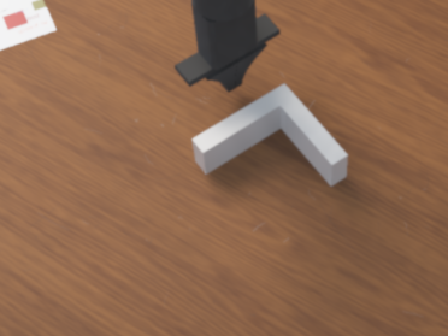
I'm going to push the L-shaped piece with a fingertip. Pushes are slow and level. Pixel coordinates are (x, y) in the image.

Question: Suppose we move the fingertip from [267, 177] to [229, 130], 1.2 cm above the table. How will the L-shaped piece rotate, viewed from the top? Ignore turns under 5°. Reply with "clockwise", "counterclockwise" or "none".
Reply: clockwise

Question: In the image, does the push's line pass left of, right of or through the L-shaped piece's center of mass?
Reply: Left of it

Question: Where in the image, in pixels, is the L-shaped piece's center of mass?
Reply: [274, 134]

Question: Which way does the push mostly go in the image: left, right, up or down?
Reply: up
